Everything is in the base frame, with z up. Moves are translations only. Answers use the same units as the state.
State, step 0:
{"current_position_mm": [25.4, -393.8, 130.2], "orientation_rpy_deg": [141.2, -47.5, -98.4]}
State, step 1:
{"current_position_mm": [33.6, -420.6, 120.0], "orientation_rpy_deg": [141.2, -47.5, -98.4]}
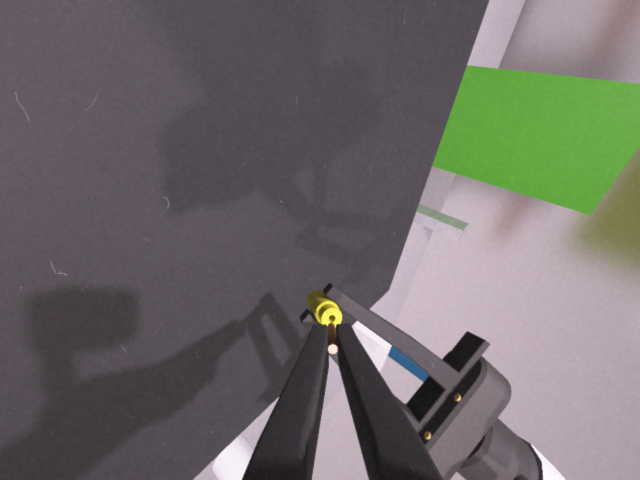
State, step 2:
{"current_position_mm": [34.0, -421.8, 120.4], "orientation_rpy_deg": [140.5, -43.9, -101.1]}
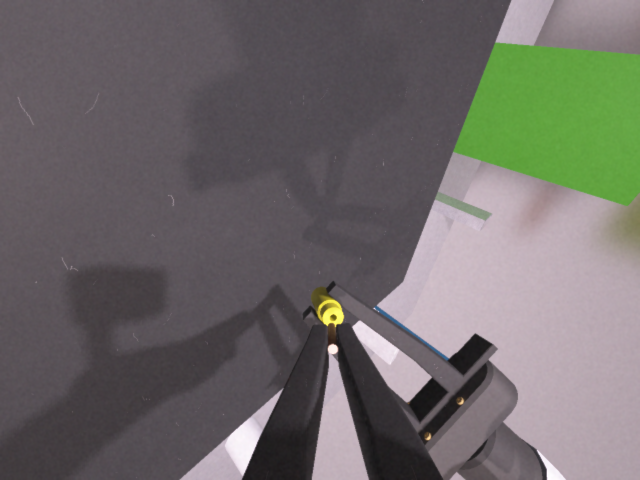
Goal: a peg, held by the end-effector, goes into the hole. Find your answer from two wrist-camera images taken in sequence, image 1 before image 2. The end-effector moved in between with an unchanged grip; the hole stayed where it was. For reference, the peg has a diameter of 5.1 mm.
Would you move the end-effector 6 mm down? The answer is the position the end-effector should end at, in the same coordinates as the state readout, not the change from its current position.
[34.0, -421.8, 114.4]

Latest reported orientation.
[140.5, -43.9, -101.1]
